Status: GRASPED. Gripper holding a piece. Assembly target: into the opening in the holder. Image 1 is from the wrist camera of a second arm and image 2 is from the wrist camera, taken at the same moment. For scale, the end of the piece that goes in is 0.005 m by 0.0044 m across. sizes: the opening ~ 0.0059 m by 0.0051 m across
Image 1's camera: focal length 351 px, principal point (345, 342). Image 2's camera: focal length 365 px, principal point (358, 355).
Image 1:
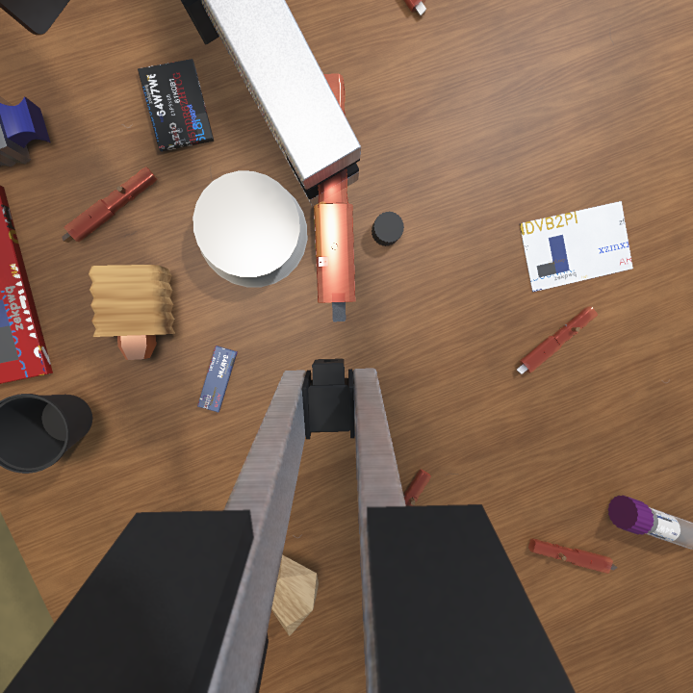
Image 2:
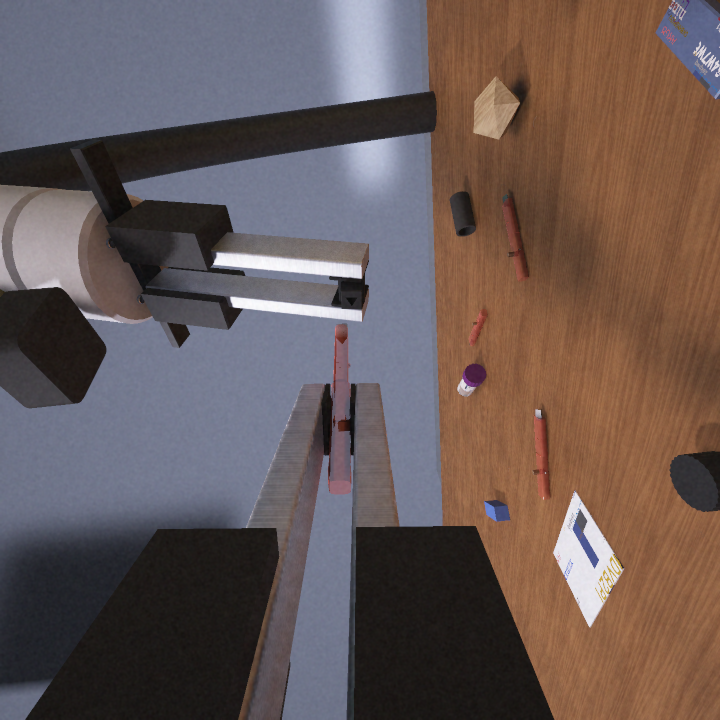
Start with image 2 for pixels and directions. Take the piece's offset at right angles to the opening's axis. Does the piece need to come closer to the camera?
Yes.
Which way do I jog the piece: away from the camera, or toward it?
toward
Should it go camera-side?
Yes.
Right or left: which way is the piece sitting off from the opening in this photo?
left
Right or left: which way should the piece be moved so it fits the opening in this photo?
right
